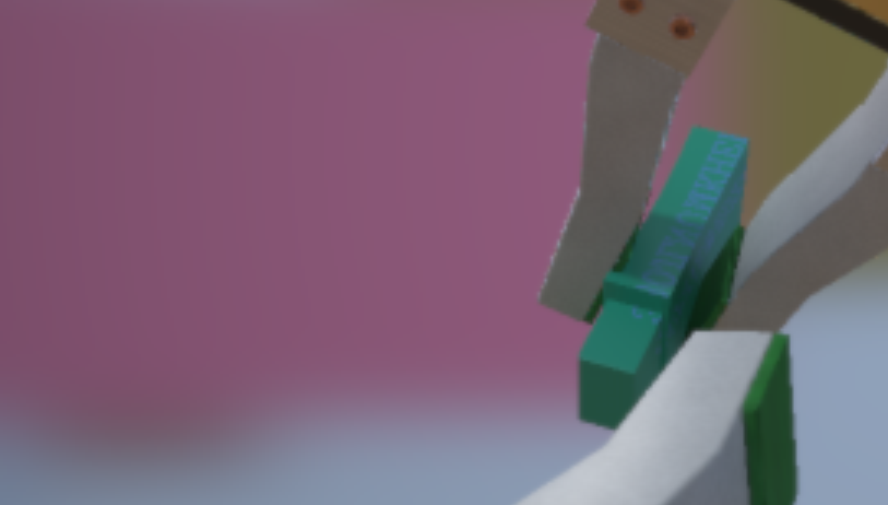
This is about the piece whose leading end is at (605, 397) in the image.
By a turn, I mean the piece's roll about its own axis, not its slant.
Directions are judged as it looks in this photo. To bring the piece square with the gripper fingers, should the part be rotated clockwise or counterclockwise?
clockwise
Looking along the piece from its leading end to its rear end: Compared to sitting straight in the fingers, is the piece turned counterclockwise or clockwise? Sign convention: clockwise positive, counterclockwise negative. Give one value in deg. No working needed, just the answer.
-20
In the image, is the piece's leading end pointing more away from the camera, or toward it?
toward
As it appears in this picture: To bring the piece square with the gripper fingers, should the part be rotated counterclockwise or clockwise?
clockwise
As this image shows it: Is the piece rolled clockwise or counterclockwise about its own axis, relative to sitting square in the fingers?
counterclockwise
